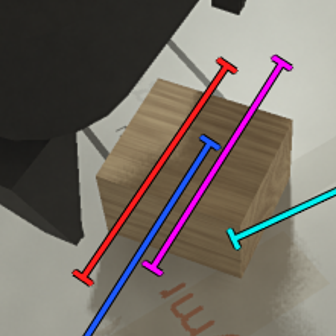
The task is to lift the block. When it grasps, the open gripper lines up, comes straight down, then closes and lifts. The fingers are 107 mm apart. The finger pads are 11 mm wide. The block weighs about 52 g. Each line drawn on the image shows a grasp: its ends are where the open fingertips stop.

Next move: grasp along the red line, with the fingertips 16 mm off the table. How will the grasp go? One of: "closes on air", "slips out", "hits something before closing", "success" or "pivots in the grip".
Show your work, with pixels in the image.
Open fingertips: [82, 277] and [226, 65]
Way in: clear.
The fingers overlap it by 17 mm from their tips.
Width at the pads: 48 mm
Once gripped, the pads press on it head-on.
Weight: about 52 g
Center of mass: [198, 176], 15 mm horizontally from the middle of where it's gripped
The pads can hold that.
Answer: success
